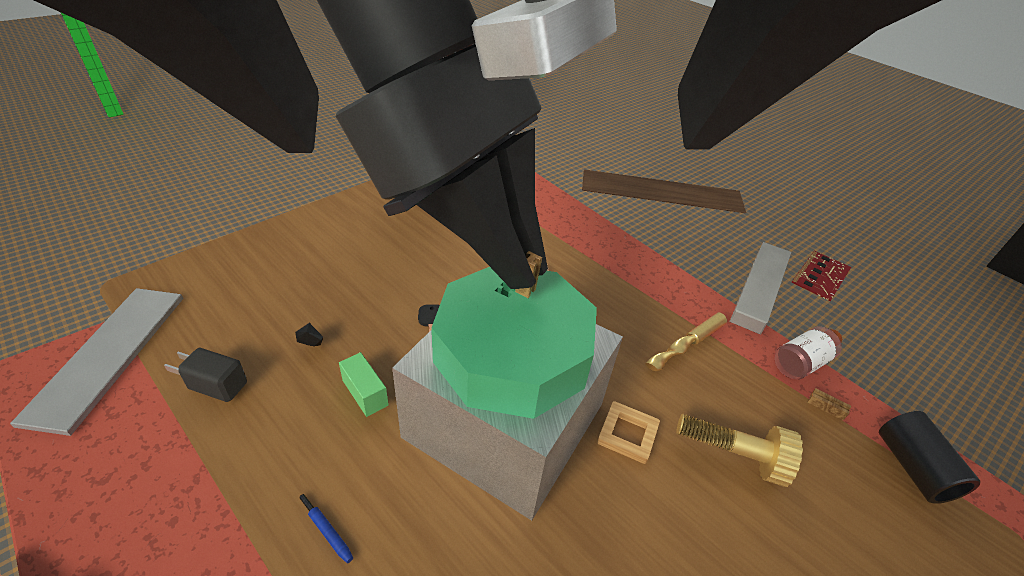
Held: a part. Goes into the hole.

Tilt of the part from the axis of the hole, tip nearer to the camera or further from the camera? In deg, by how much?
further, 1 degree

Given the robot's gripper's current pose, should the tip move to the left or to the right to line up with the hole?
left

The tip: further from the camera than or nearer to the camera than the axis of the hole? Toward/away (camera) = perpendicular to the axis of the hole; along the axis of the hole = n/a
nearer

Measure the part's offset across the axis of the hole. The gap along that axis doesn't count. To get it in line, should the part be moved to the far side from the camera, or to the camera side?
To the far side from the camera, 6.5 mm.

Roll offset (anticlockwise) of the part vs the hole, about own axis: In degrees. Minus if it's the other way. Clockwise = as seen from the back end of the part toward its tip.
0

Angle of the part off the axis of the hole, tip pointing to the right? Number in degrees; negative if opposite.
-3
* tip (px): (525, 291)
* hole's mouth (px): (505, 289)
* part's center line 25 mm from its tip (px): (531, 261)
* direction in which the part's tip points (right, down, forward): [-0.11, 0.71, 0.69]
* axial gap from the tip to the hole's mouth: 6.3 mm
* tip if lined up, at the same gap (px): (506, 282)
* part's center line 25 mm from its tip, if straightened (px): (529, 260)
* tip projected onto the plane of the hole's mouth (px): (524, 298)
